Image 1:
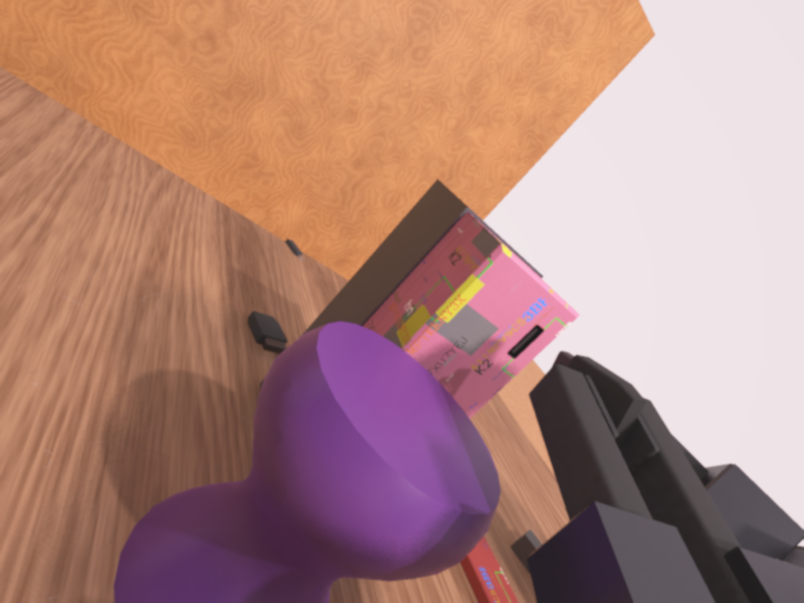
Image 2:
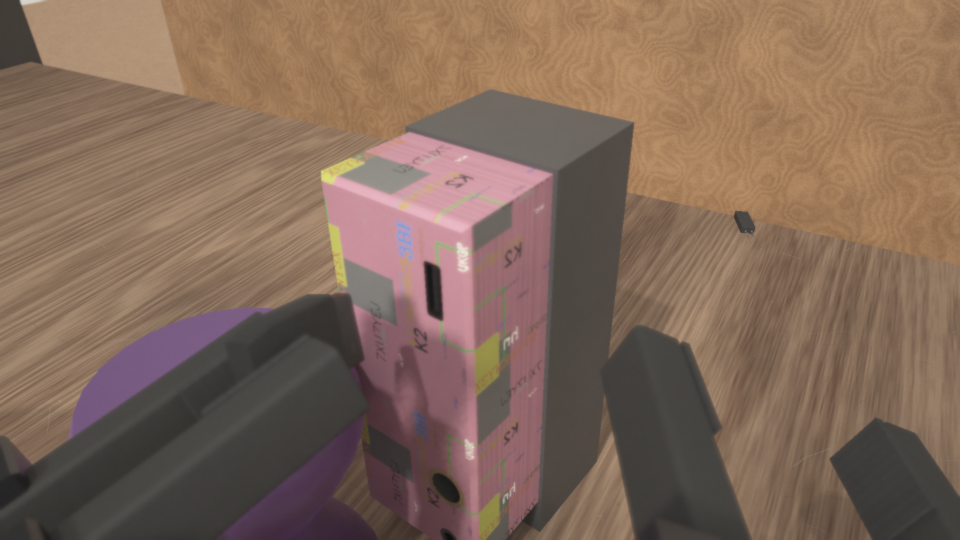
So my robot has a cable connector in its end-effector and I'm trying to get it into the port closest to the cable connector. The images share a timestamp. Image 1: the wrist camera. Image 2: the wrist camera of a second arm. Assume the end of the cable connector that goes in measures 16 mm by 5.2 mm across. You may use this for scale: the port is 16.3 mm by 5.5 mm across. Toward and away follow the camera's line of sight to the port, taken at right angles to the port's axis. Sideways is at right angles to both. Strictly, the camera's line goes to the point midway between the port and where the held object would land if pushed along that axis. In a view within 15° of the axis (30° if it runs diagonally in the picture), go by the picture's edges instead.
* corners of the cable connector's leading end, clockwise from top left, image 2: (333, 292), (351, 292), (366, 361), (348, 359)
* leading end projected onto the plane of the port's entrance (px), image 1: (522, 333)
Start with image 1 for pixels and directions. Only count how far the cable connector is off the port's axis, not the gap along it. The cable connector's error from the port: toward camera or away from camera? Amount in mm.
Toward camera, 4 mm.
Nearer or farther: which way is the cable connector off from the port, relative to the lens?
Nearer
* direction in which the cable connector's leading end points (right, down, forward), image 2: [0.50, -0.29, 0.82]
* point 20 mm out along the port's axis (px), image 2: (374, 332)
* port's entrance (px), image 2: (433, 291)
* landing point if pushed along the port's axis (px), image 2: (420, 279)
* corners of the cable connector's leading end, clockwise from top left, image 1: (559, 349), (569, 351), (548, 392), (538, 391)
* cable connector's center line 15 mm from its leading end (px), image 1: (588, 396)
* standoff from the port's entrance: 23 mm
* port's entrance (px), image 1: (525, 341)
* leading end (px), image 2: (349, 326)
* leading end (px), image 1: (553, 371)
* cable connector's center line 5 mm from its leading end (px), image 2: (334, 335)
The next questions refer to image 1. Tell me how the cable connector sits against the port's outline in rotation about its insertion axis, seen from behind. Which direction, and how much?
Counterclockwise, 17 degrees
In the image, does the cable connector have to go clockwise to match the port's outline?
Yes.
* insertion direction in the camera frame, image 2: [0.61, -0.44, 0.66]
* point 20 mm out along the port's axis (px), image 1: (551, 374)
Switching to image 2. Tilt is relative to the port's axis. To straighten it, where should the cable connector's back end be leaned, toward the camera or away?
It should be leaned away from the camera.
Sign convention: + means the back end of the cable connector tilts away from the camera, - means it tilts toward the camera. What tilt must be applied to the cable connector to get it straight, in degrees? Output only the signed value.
+13
